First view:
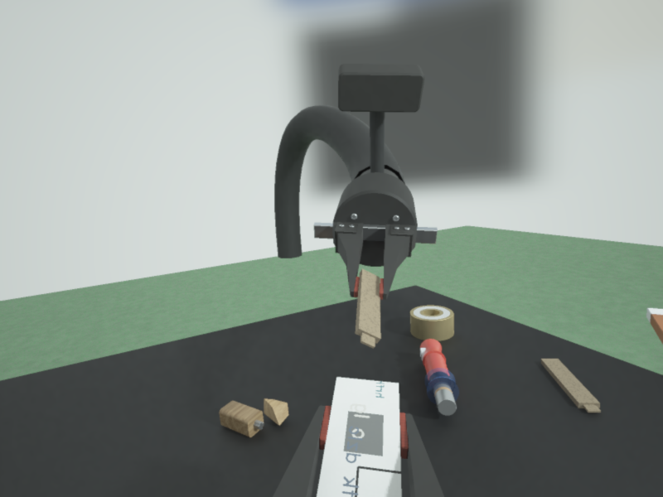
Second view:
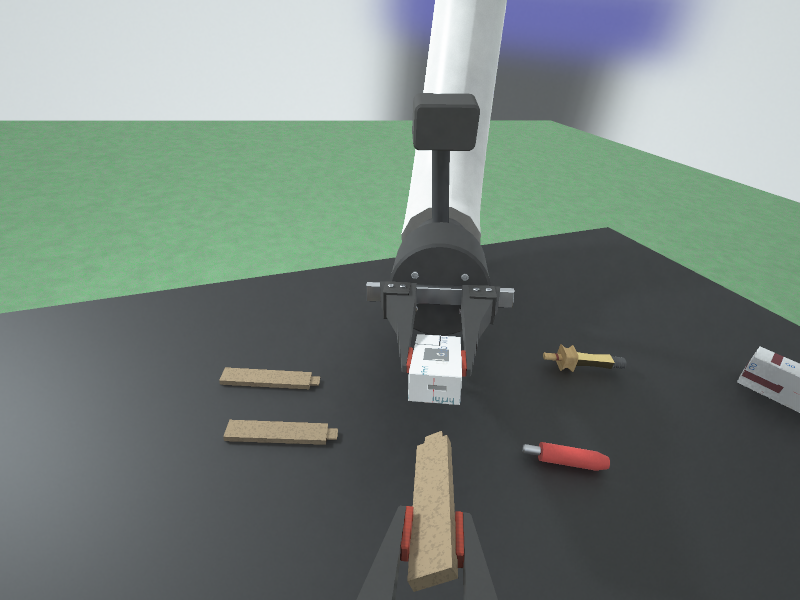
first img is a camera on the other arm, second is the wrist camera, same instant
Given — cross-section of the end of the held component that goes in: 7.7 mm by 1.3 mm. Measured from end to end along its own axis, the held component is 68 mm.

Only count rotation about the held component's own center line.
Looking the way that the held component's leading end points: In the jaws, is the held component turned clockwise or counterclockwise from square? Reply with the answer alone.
counterclockwise

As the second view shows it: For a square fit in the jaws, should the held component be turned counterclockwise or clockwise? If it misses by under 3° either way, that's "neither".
clockwise

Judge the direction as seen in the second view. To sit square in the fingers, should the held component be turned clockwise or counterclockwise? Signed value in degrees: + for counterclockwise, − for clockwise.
-27

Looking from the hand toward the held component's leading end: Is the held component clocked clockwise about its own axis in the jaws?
no
